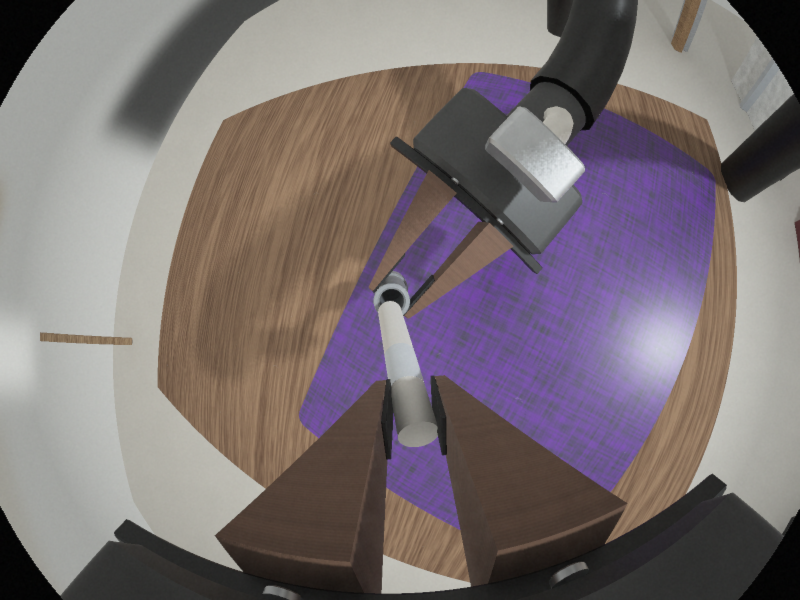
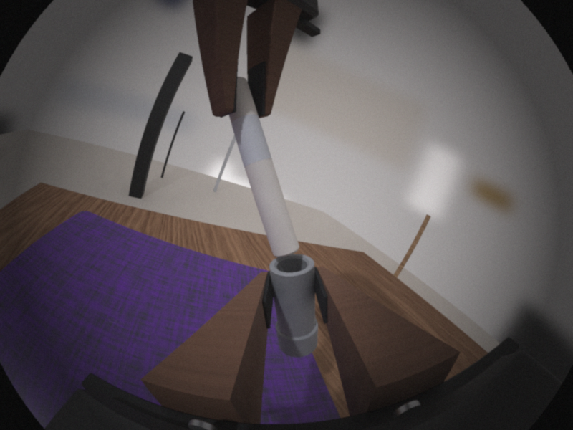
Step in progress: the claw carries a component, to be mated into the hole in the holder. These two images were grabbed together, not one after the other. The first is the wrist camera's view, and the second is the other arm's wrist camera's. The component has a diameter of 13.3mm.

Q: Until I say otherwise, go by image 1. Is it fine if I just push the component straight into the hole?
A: No. Tilt the component's tail end 6 deg left and 13 deg up in the image, pivoting on its tip. Shift the component 1.3 mm right and 4.7 mm up in the image. Then guide it straight in.
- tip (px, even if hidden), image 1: (389, 310)
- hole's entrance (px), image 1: (391, 301)
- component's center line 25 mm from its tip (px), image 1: (394, 333)
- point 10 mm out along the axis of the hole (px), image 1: (391, 305)
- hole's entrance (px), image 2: (291, 263)
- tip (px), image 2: (286, 251)
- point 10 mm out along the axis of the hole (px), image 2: (290, 244)
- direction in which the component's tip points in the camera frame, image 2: [0.30, 0.94, 0.17]
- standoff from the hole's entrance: 4.2 mm
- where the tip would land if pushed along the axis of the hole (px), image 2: (287, 259)
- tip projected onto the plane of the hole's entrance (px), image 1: (389, 309)
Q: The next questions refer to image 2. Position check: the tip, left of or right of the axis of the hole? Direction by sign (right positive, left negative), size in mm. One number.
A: -1.9
